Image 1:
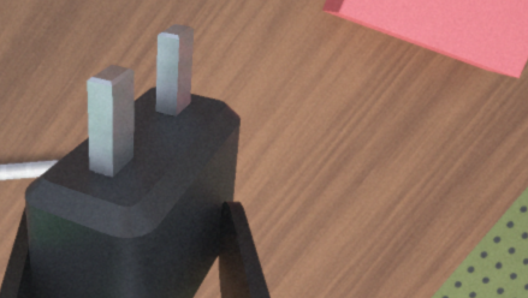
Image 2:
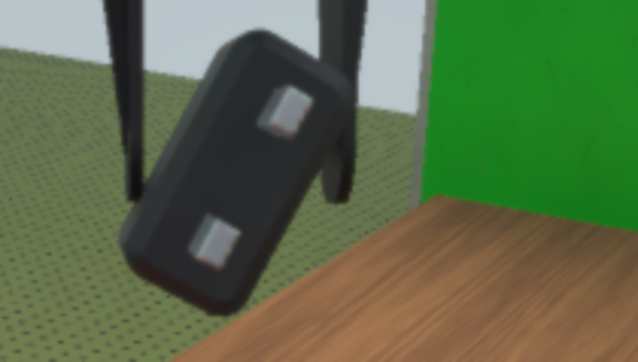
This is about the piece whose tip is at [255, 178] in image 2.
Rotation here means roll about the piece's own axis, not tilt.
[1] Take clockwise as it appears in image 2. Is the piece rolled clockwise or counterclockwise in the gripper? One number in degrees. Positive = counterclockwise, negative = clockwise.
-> -29

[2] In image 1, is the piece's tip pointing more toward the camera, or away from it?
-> toward

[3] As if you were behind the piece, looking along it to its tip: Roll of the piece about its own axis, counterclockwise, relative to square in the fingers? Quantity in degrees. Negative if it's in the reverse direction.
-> 29

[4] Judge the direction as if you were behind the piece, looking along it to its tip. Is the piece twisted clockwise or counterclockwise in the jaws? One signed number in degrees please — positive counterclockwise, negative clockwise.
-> 29

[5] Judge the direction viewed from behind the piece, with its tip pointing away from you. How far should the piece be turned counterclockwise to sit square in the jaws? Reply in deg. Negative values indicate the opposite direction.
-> -29
